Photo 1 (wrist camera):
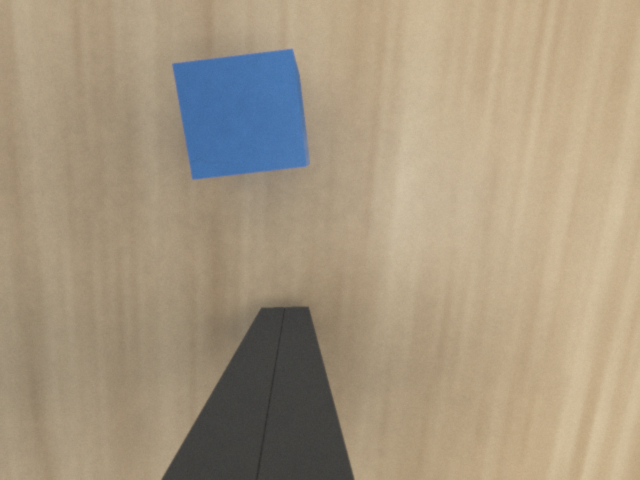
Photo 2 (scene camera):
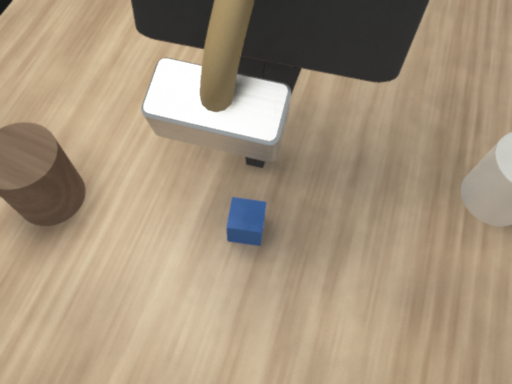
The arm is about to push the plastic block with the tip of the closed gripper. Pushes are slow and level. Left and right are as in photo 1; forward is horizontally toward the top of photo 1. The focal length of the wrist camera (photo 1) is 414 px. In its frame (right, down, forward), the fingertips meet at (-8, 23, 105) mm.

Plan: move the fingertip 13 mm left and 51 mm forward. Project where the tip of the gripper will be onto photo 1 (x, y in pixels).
(224, 124)

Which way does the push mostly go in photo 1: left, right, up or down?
up

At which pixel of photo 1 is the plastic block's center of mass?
(251, 121)

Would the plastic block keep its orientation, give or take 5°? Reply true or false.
false
